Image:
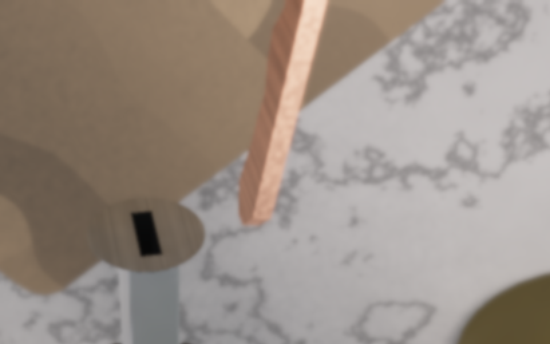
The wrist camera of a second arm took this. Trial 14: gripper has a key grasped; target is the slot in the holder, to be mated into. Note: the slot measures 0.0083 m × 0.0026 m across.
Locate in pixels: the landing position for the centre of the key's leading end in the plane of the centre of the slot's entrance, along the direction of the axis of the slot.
(247, 230)
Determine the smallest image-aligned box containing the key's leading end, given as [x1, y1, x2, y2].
[237, 212, 259, 225]
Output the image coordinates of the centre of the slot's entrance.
(146, 233)
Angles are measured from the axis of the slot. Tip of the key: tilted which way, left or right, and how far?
8° to the left
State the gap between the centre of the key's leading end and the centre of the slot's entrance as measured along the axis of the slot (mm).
1.7 mm
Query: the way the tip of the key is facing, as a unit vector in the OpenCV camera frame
[-0.15, 0.68, 0.72]
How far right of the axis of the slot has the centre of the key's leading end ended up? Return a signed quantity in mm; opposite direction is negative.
11.9
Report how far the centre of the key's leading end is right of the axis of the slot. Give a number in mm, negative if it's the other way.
11.9
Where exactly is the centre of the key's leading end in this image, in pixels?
(248, 219)
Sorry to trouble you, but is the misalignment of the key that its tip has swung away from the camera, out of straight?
No
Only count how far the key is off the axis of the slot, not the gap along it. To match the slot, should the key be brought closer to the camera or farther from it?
Closer
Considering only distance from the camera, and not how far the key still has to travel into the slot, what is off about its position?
It is too far from the camera
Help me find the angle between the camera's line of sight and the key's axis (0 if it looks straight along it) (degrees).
55°
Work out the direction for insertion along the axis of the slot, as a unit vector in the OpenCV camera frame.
[-0.01, 0.67, 0.74]
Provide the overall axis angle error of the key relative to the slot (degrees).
8°
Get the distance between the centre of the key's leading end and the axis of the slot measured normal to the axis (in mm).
11.9 mm
